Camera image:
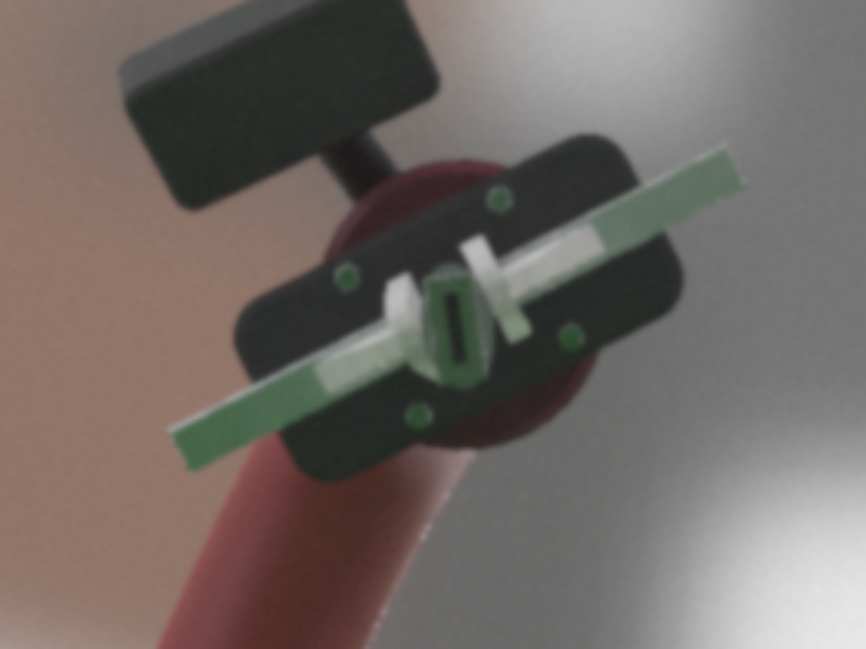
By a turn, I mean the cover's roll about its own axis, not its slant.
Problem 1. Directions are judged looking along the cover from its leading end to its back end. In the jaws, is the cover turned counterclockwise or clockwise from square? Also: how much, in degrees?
clockwise, 19°
